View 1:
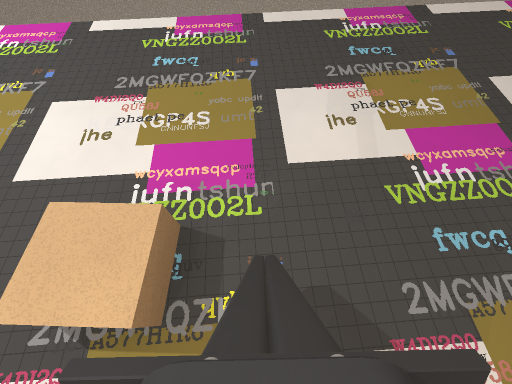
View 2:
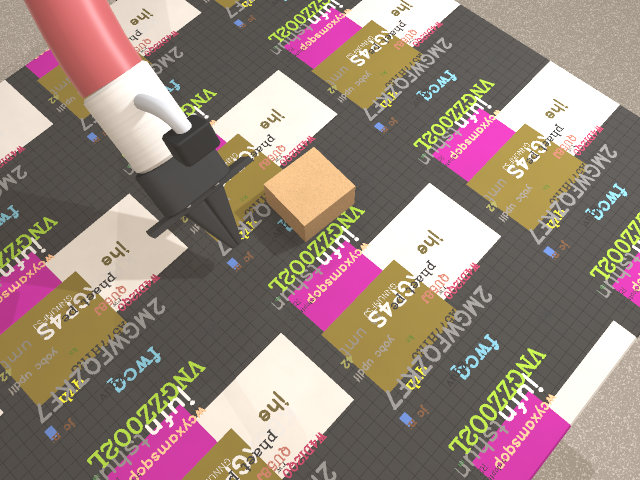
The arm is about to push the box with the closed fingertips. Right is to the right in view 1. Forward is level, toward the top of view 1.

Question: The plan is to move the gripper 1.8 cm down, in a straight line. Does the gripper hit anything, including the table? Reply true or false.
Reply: false
